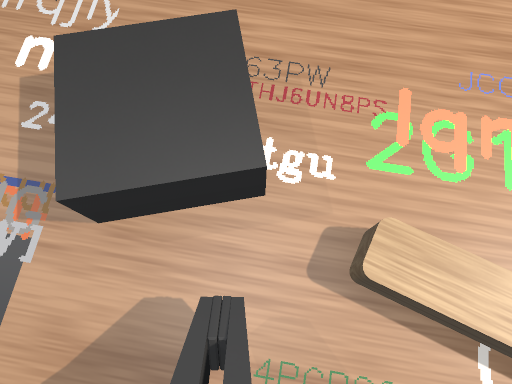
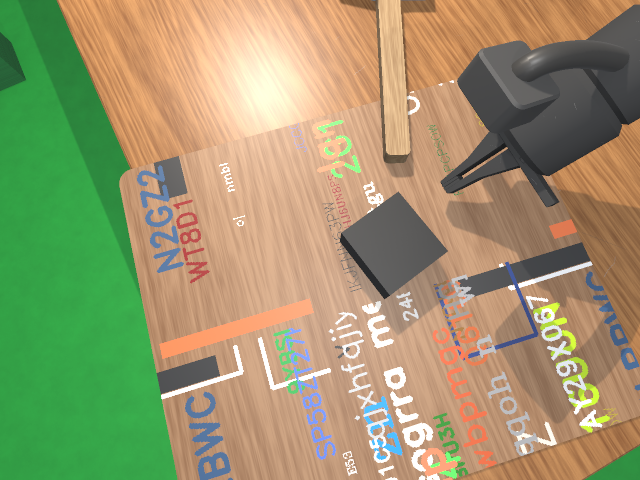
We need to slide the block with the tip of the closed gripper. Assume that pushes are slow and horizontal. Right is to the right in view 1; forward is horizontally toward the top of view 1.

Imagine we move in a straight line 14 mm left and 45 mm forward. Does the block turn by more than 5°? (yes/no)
no
